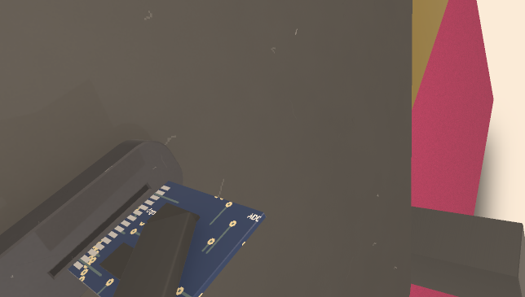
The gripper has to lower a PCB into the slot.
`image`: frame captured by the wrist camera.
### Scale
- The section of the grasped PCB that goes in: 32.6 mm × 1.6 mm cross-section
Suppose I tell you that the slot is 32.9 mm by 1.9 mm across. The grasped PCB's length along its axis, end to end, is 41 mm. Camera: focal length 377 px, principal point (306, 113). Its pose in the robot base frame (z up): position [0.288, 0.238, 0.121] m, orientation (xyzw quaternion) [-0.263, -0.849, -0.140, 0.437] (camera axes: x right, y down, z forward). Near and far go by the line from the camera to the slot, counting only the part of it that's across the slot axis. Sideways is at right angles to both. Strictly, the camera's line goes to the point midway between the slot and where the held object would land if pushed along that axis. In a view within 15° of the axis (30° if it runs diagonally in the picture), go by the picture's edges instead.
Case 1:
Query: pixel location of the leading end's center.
(124, 222)
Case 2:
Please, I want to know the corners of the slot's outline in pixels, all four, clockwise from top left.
(50, 272), (146, 184), (150, 188), (54, 277)
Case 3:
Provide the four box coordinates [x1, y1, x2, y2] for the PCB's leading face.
[67, 180, 170, 272]
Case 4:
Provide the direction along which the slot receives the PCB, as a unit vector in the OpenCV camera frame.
[-0.82, -0.01, 0.58]
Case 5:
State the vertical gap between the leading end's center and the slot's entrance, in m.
0.0092
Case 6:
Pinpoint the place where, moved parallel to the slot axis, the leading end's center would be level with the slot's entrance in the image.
(107, 216)
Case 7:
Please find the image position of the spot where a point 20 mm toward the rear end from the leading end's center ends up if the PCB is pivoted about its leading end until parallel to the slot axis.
(167, 236)
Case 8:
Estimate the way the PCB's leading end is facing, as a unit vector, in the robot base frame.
[-0.08, -0.03, -1.00]
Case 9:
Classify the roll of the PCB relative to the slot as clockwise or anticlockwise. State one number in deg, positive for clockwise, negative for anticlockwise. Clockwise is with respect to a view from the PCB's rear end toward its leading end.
0
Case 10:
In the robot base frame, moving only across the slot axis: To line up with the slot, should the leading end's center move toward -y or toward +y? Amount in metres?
0.0018 m +y
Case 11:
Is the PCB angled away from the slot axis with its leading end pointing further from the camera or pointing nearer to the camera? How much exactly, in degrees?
0°
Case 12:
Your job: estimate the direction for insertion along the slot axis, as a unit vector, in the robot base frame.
[0.00, 0.00, -1.00]
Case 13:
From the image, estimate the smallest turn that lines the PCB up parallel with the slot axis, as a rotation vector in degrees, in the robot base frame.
[2, -4, 0]
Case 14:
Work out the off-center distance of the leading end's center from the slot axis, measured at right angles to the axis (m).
0.0027
